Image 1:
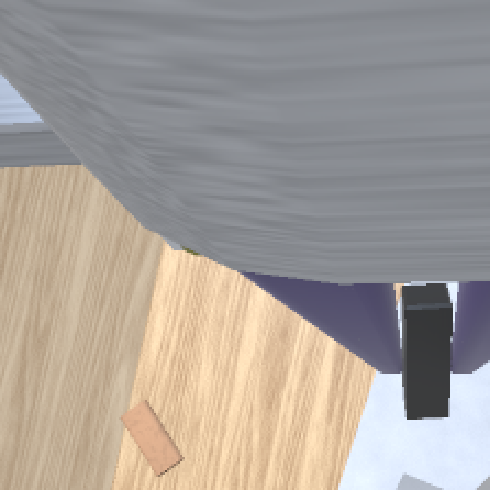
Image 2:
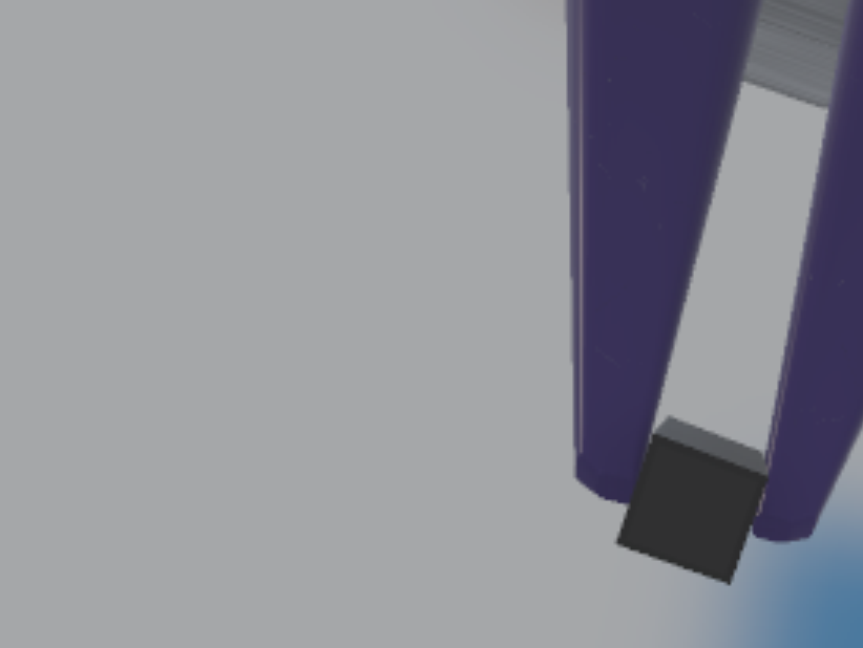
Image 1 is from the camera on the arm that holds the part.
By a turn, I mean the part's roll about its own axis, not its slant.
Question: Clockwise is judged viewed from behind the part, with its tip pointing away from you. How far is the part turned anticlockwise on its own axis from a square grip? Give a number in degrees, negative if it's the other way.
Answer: 6

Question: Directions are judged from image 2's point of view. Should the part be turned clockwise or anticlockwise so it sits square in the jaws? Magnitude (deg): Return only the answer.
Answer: Anticlockwise, 6°

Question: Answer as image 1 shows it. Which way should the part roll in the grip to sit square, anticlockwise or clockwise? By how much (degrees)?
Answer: Clockwise, 6°
